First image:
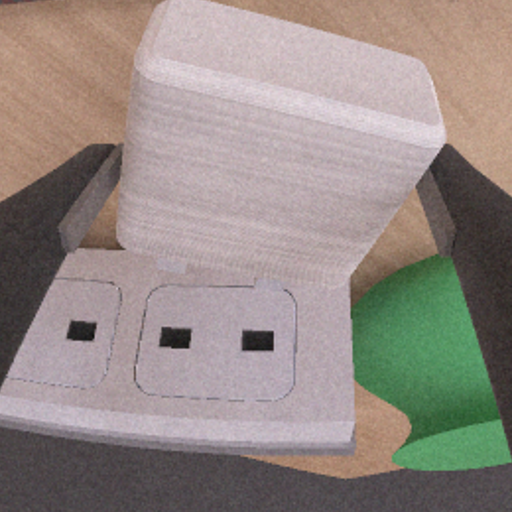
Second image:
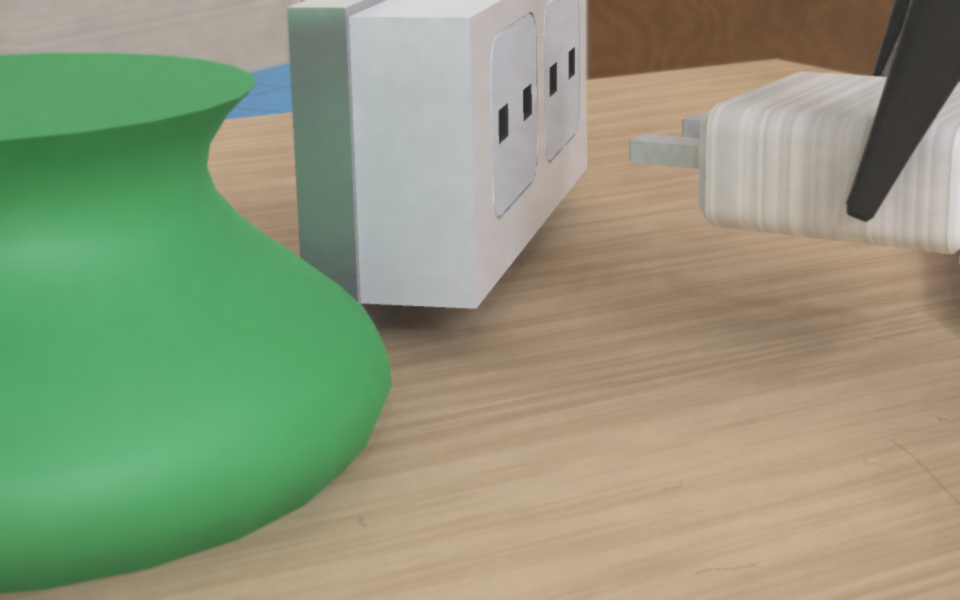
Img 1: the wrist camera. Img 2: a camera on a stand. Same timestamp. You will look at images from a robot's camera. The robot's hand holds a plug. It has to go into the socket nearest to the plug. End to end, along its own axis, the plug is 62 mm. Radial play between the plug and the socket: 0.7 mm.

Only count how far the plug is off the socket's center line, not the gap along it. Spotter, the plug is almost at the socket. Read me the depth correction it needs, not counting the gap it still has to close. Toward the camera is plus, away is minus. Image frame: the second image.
-3.8 mm

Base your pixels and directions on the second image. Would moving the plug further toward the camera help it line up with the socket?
No

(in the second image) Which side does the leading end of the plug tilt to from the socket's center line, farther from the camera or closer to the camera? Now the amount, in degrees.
farther, 17.9°

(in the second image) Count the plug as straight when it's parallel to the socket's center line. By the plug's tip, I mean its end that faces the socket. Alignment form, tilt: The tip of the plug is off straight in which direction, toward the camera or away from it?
The tip is off straight by 17.9° away from the camera.

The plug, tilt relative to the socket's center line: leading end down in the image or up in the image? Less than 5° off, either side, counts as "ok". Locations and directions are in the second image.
ok

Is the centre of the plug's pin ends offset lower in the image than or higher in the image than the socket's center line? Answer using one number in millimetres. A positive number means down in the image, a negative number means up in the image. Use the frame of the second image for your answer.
3.9

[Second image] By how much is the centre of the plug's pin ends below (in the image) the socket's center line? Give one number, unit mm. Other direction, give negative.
3.9

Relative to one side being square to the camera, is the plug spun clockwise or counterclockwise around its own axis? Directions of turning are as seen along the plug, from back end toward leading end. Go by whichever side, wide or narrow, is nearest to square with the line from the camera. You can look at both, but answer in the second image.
counterclockwise
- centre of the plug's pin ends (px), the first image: (219, 274)
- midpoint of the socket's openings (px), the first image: (215, 339)
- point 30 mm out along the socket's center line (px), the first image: (197, 281)
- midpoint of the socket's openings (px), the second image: (515, 112)
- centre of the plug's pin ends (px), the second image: (662, 136)
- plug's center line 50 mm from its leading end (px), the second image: (934, 161)
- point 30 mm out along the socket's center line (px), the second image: (675, 115)
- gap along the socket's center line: 28.1 mm
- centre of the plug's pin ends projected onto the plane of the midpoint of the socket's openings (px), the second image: (511, 133)
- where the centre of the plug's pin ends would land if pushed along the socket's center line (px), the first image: (233, 329)

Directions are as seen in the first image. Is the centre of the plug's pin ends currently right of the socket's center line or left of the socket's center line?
right

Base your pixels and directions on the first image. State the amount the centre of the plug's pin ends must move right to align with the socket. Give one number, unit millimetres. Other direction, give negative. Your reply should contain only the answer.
-5.3
